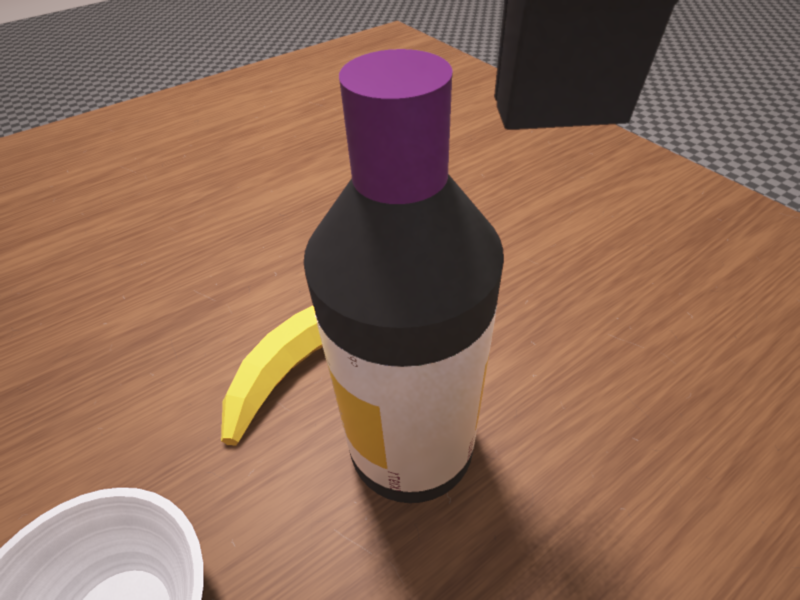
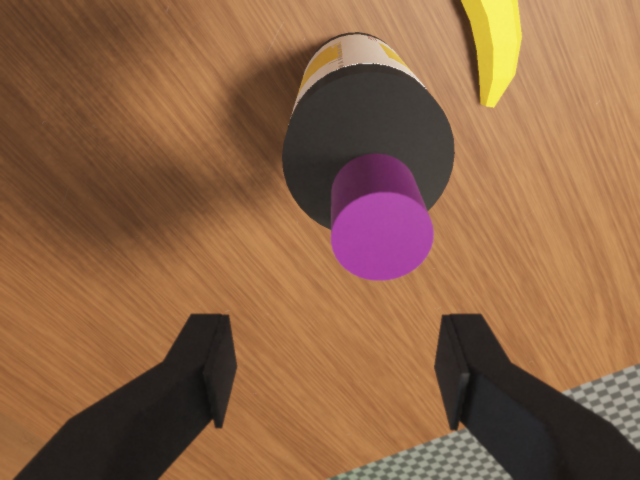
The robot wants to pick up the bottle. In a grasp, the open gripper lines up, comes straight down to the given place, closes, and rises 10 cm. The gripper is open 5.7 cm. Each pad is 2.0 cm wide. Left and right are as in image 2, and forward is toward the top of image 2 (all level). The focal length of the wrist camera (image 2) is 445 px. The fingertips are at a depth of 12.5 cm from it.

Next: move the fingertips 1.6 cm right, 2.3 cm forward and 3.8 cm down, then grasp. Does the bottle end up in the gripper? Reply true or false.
true
